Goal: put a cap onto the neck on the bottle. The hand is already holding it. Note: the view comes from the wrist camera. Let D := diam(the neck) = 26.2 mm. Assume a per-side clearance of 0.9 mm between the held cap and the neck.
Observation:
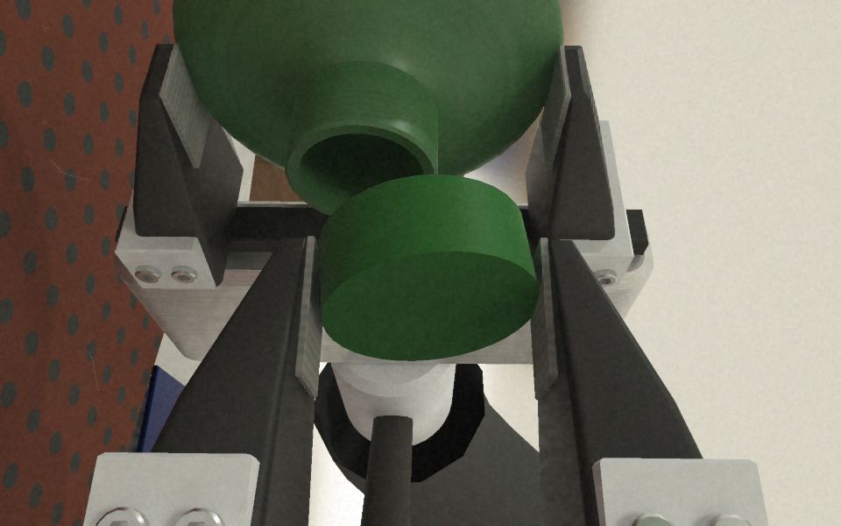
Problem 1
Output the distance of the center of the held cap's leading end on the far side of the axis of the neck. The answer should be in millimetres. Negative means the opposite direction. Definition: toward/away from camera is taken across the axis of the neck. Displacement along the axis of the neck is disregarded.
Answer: -1
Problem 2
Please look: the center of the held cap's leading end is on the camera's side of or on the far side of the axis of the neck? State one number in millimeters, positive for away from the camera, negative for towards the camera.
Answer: -1
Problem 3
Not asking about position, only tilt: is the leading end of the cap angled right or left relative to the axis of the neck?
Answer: Left
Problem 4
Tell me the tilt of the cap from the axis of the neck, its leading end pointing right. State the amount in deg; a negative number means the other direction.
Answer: -7
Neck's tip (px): [361, 178]
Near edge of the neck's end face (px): [360, 125]
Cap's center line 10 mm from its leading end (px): [429, 294]
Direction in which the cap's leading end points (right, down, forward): [-0.10, -0.83, 0.54]
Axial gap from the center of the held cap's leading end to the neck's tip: 13 mm
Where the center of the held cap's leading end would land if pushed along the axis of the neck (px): [422, 177]
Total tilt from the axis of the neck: 7°
